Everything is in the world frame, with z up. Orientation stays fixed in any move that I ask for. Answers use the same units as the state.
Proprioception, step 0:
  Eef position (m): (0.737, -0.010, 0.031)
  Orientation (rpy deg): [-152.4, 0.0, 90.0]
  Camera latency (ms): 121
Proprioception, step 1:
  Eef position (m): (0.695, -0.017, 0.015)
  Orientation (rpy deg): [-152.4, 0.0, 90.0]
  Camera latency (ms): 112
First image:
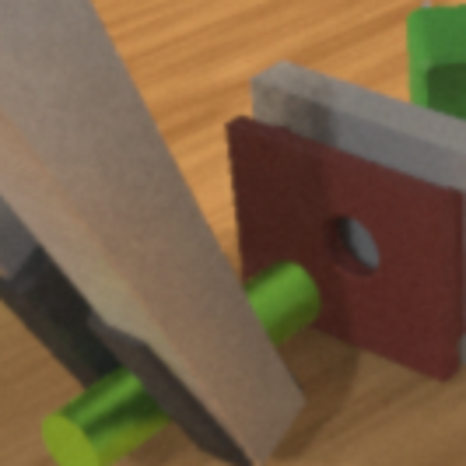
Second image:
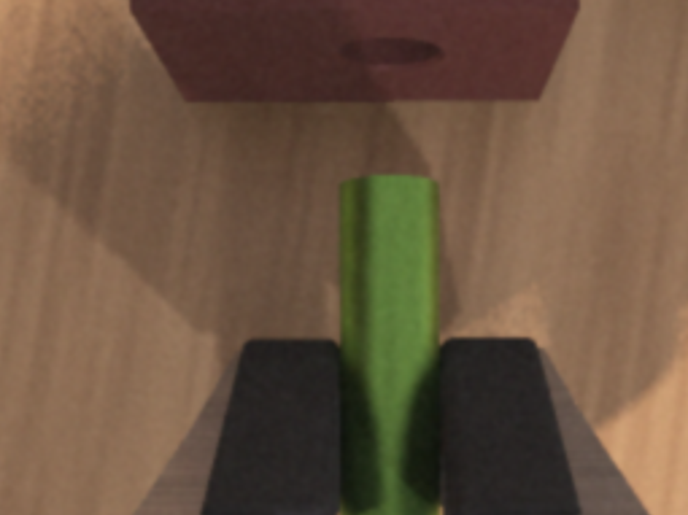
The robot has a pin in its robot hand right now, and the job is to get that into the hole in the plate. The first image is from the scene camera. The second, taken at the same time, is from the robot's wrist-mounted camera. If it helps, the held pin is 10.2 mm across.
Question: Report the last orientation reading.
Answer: [-152.4, 0.0, 90.0]
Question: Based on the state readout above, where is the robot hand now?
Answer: (0.695, -0.017, 0.015)
